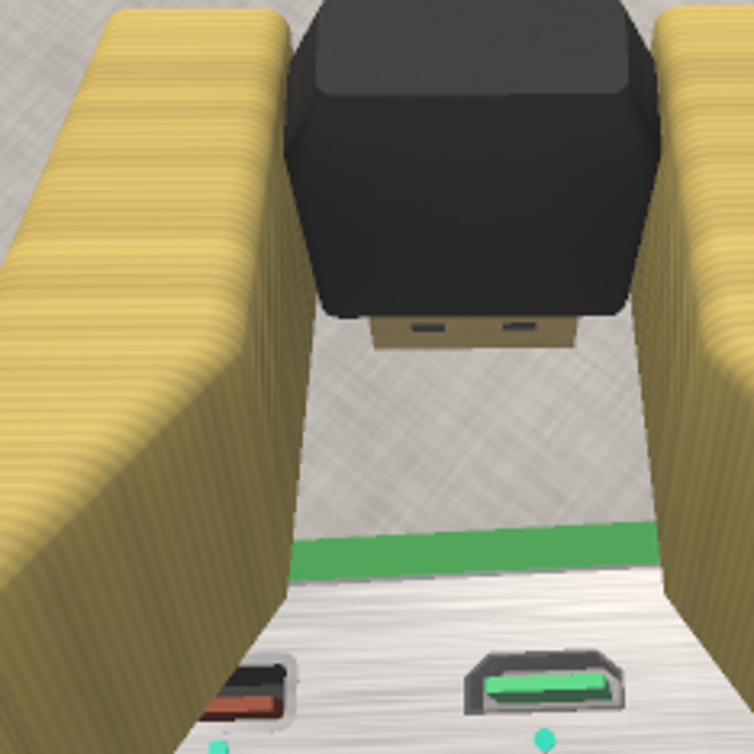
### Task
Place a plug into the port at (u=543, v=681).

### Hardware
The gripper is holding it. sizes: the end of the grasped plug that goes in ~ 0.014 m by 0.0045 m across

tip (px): (473, 320)
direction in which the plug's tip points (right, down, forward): [0.00, 0.45, 0.89]
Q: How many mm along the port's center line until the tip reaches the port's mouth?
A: Hard to tell from nearly end-on: about 42 to 57 mm. A look from the side would help.
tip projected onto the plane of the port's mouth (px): (551, 494)
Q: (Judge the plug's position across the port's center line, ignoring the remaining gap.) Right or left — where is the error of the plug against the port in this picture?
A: Right
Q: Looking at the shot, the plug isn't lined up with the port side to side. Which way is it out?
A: Right
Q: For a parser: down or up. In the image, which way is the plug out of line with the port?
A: up
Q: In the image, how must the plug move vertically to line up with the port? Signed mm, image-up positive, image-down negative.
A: -18 mm
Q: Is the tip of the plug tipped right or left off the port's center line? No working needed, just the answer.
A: left
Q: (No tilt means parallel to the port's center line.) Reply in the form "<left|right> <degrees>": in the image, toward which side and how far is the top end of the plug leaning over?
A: right 10
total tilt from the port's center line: 10 degrees
